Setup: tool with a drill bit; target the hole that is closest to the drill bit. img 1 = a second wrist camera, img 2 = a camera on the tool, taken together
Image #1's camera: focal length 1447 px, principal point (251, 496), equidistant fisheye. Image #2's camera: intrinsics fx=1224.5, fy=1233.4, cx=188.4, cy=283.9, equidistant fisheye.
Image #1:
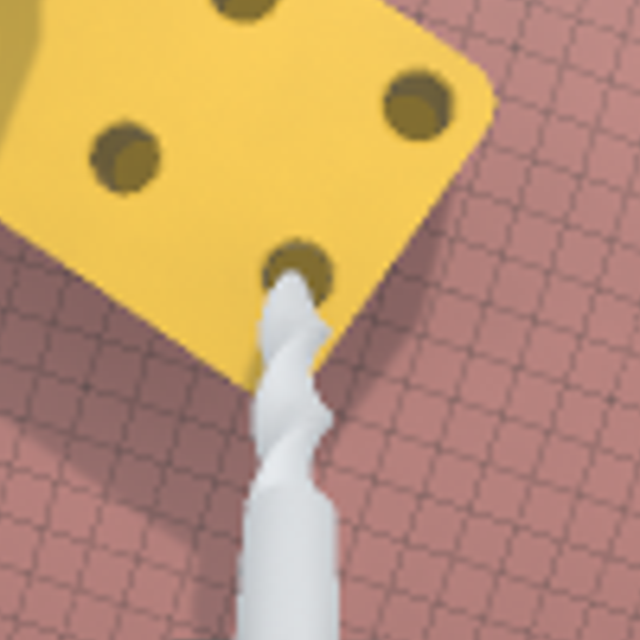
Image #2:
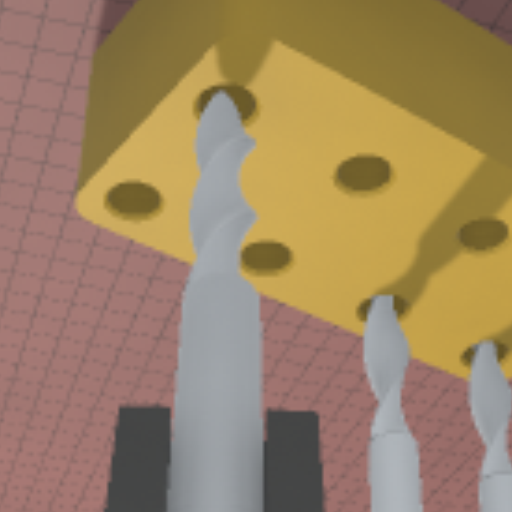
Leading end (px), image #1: (296, 301)
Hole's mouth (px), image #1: (297, 278)
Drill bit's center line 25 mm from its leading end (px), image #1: (294, 363)
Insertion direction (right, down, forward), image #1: [0.04, -0.15, 0.99]
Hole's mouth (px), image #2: (226, 108)
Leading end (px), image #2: (226, 117)
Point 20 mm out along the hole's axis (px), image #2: (225, 178)
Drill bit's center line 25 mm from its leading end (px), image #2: (225, 170)
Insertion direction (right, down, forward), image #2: [0.03, -0.81, 0.59]
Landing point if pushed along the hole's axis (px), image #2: (226, 94)
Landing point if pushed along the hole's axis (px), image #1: (296, 300)
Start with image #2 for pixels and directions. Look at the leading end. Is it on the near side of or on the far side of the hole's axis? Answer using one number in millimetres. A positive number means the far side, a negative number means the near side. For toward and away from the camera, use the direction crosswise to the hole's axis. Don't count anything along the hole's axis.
-4
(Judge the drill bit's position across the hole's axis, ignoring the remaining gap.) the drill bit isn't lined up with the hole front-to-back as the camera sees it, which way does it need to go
back, away from the camera
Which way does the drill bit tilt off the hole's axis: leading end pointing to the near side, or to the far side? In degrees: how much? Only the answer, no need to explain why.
22.6° to the far side
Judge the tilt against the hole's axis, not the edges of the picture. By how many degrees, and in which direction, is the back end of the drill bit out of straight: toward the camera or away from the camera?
22.6°, toward the camera
